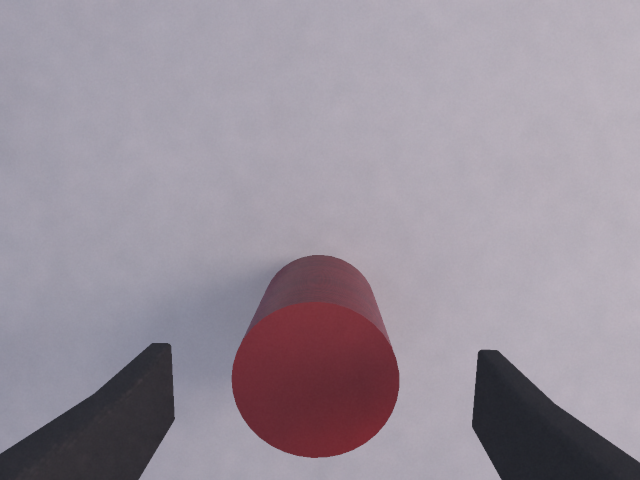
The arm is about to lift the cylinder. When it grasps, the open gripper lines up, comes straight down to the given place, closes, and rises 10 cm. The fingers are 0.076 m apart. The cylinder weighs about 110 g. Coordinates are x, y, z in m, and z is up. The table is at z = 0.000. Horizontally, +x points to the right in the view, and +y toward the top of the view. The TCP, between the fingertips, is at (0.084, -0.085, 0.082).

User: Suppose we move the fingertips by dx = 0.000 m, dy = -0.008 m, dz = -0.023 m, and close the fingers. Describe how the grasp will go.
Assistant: It's held firmly, and lifts cleanly.

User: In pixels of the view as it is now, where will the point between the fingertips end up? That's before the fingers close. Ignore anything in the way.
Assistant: (322, 373)

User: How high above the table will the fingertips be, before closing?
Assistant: 0.059 m

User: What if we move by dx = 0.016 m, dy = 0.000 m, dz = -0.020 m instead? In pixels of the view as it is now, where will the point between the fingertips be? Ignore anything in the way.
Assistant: (378, 353)

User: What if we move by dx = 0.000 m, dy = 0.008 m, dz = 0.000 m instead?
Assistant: (323, 355)

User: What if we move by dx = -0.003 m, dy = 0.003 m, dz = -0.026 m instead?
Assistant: (313, 334)

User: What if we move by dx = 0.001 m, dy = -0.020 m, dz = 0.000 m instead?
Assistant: (327, 457)

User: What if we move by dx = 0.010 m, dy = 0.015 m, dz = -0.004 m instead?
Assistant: (362, 325)

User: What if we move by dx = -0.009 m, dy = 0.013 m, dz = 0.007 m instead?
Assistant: (283, 349)

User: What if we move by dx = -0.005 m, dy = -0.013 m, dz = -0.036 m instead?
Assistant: (308, 369)
